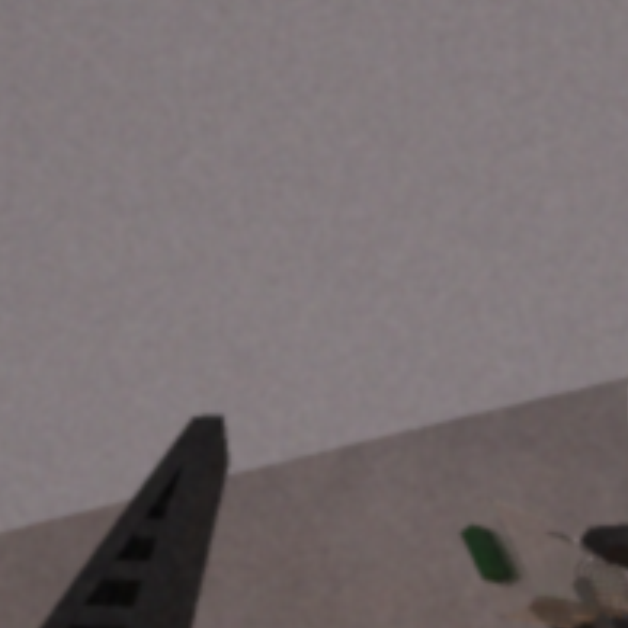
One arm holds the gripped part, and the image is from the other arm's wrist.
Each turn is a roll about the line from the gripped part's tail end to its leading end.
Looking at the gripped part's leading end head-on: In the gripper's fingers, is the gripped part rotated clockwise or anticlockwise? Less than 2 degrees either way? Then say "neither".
Clockwise
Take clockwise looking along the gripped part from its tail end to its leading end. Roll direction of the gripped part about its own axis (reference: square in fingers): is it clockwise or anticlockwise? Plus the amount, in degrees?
Anticlockwise, 20 degrees
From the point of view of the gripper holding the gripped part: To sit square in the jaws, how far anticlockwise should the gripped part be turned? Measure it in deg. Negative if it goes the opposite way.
-20
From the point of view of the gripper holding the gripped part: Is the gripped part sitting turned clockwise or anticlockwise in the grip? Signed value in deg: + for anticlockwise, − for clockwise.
+20
